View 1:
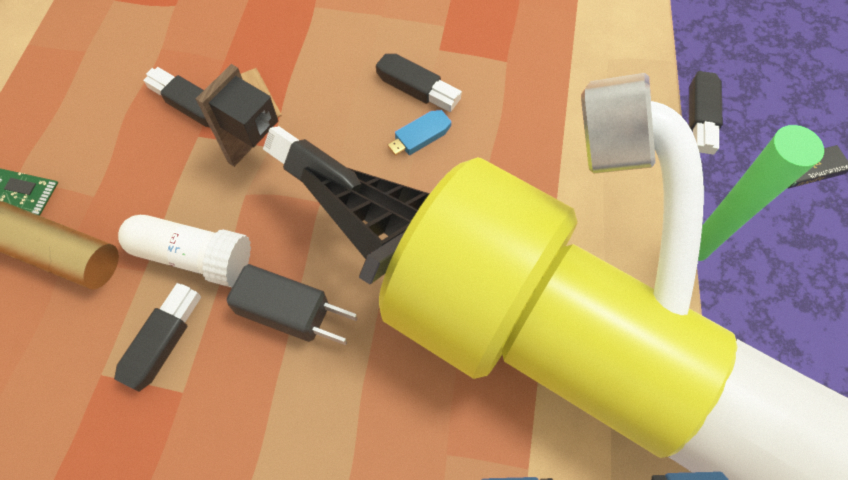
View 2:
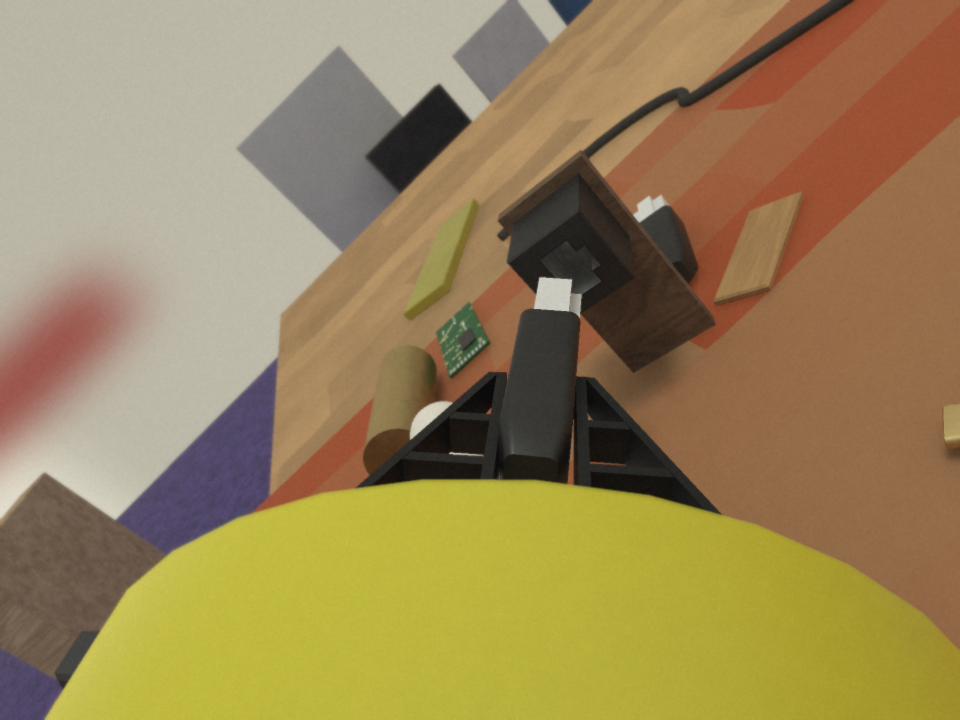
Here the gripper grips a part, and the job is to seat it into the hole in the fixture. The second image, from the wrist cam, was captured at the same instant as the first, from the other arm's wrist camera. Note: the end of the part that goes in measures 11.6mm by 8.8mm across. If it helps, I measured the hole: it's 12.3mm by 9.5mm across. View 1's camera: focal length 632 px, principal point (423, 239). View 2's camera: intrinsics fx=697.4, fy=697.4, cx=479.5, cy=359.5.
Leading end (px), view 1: (270, 137)
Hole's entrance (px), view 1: (262, 122)
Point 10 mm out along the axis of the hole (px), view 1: (278, 132)
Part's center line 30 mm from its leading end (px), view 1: (317, 170)
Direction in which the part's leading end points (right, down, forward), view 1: [-0.80, -0.55, 0.25]
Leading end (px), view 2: (554, 301)
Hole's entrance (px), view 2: (570, 270)
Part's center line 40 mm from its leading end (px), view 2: (536, 430)
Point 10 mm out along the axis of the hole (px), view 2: (570, 293)
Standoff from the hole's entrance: 9 mm
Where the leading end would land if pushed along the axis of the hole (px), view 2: (555, 282)
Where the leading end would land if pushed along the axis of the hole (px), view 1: (256, 128)

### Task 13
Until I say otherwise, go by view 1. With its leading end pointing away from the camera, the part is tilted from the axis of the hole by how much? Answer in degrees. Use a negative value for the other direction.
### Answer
+1

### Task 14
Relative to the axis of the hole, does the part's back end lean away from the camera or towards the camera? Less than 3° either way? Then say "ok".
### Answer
ok

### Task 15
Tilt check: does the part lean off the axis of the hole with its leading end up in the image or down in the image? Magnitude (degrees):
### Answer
Up, 3°

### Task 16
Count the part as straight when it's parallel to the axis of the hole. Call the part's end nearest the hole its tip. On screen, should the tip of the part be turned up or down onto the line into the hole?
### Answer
down

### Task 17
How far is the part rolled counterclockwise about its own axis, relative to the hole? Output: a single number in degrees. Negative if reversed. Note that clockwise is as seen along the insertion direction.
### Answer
-41

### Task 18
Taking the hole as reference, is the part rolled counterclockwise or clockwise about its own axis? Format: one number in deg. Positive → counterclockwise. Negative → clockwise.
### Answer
-41

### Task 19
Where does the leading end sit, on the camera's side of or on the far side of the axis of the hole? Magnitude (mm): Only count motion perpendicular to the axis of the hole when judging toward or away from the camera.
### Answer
Camera's side, 2 mm

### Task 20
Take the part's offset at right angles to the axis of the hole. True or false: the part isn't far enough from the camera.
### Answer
True
